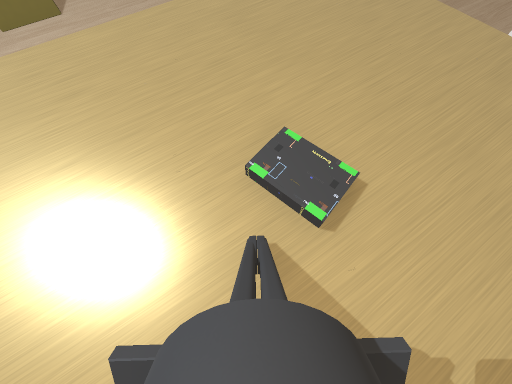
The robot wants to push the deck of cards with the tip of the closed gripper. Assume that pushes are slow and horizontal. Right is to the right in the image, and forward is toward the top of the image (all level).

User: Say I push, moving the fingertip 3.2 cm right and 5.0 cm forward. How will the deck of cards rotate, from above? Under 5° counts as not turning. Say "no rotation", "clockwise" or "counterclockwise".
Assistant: no rotation

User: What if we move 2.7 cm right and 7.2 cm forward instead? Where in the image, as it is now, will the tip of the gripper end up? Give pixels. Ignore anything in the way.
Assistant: (284, 165)

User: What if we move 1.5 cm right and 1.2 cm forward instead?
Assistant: (275, 226)

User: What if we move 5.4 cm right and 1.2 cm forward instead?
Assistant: (321, 226)
